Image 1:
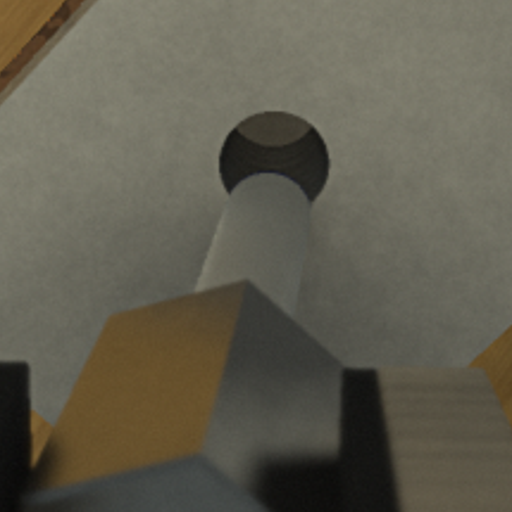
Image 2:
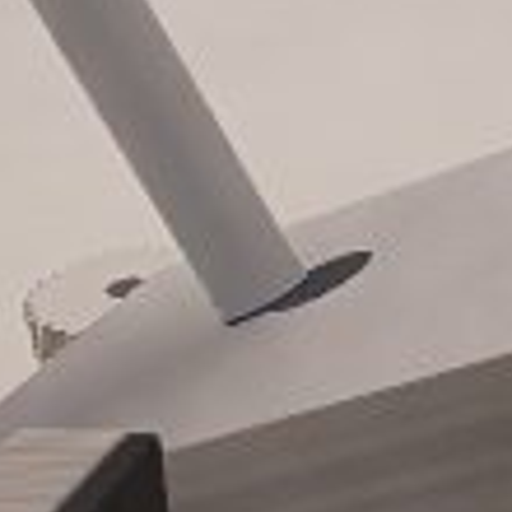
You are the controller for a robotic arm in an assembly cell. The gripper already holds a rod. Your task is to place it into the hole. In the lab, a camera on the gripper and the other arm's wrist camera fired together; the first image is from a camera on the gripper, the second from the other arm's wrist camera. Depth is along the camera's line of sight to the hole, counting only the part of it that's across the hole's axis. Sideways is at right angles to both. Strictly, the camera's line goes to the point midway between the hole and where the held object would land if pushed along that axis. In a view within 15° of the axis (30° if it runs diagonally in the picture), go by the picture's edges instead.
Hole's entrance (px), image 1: (274, 164)
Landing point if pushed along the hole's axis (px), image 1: (268, 210)
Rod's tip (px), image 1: (268, 212)
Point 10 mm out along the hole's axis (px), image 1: (274, 190)
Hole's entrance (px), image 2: (318, 281)
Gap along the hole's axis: 0.5 mm
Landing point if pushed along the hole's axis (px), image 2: (271, 306)
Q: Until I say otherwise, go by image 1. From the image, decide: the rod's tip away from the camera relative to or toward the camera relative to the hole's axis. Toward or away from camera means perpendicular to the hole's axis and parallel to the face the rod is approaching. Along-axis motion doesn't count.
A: Away
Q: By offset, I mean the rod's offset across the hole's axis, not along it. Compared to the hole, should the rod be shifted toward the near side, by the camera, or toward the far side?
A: Toward the near side, 5.3 mm.
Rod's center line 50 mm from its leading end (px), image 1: (218, 399)
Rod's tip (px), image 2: (268, 302)
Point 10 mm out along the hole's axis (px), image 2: (269, 195)
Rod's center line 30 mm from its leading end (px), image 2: (107, 31)
